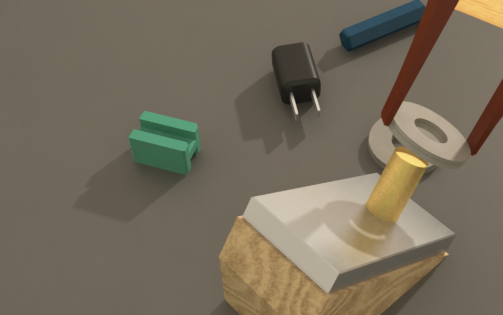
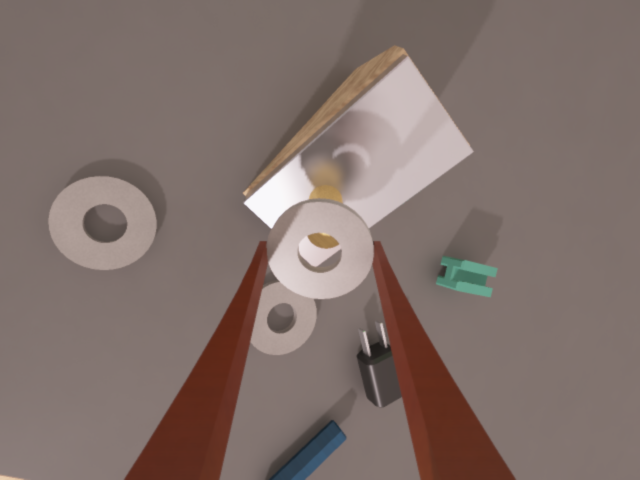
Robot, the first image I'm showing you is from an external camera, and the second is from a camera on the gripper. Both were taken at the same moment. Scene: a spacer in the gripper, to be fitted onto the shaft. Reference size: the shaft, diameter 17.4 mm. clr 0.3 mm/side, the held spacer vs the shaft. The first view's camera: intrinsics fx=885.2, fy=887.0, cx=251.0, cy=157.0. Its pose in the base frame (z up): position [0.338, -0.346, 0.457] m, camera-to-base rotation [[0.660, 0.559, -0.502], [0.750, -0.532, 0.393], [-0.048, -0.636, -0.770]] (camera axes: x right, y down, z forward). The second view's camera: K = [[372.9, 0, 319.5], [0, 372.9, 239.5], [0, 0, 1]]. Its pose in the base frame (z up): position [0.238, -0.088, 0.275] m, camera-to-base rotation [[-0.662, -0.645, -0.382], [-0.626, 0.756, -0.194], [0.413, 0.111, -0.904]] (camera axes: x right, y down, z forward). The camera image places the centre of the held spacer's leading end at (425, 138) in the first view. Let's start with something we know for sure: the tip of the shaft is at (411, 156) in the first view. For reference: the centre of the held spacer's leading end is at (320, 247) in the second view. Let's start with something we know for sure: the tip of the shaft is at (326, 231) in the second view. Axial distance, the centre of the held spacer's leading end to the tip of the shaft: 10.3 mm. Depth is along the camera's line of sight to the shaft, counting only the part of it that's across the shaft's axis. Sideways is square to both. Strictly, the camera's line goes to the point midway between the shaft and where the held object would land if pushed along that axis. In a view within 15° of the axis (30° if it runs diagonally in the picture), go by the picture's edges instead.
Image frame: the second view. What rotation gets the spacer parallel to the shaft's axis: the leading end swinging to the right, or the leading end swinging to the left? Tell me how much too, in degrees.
3° left
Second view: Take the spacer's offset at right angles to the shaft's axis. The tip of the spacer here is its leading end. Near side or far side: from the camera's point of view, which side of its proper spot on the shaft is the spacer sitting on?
Far side
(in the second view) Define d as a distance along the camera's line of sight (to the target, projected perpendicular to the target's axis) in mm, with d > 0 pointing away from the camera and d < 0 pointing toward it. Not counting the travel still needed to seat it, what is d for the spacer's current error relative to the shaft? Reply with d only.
1.8
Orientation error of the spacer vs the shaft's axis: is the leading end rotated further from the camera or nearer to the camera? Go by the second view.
Further
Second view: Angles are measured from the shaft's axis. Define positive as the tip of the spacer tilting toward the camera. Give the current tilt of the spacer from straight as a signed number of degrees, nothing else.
-7
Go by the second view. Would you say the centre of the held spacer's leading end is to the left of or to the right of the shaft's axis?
Left
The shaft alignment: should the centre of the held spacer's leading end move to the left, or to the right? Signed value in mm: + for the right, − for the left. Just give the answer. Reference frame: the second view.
+2.6
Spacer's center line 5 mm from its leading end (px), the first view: (431, 130)
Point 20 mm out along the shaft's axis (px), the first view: (430, 121)
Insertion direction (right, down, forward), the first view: [-0.37, 0.82, 0.43]
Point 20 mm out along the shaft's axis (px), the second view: (327, 257)
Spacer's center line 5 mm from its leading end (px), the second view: (319, 253)
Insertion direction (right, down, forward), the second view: [0.00, -0.51, 0.86]
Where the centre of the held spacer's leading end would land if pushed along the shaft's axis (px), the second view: (320, 235)
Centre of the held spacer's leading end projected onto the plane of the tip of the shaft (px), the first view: (415, 156)
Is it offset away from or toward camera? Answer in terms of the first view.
Away
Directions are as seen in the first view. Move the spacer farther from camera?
No
